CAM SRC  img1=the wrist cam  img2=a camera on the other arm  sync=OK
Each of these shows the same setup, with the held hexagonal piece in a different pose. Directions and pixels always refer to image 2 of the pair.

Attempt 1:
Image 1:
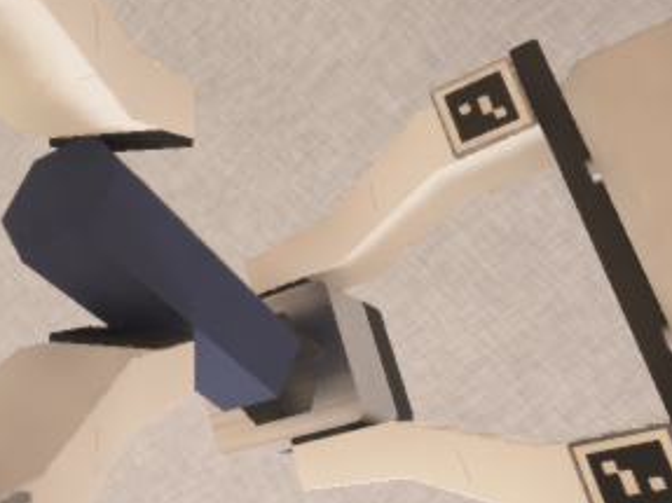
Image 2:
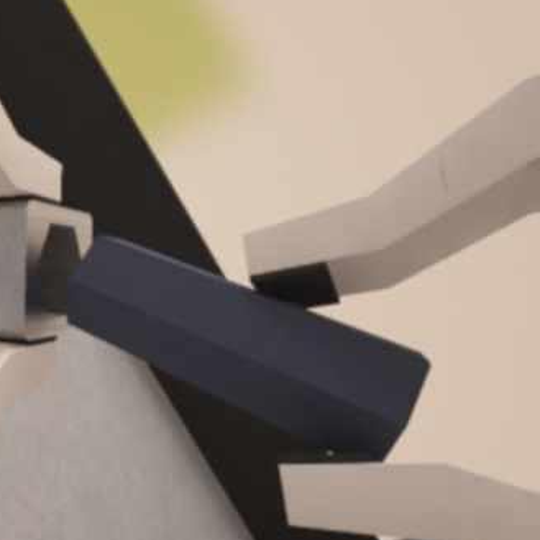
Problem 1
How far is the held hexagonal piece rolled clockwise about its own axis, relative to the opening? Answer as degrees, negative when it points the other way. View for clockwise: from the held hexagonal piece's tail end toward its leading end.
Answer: 1
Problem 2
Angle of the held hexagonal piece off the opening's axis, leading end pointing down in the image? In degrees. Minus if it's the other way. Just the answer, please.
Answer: -20
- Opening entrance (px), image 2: (61, 271)
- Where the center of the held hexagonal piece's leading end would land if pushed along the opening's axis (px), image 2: (64, 277)

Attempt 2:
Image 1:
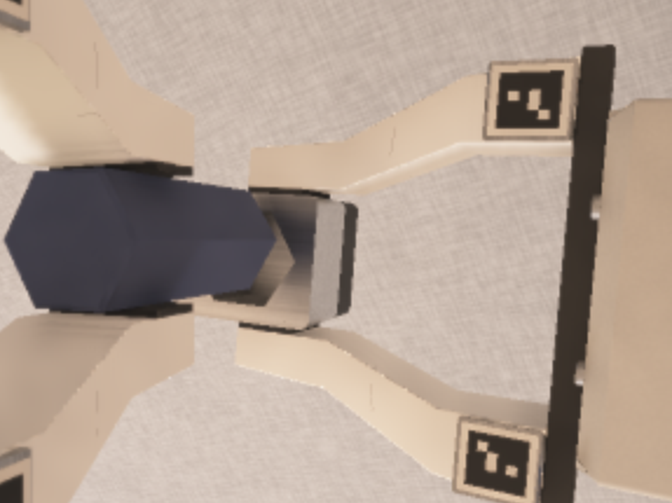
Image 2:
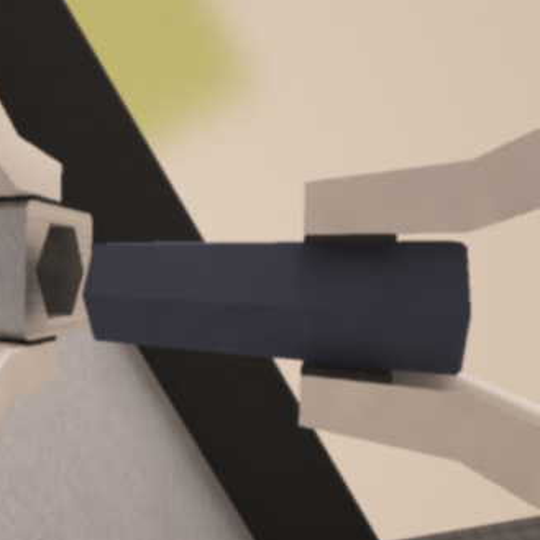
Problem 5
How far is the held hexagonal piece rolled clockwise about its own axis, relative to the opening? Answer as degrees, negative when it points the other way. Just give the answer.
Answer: -4
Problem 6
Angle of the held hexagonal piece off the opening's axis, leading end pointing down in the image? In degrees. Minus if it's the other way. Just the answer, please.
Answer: 0
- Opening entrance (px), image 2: (61, 271)
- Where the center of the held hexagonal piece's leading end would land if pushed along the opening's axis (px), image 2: (62, 288)
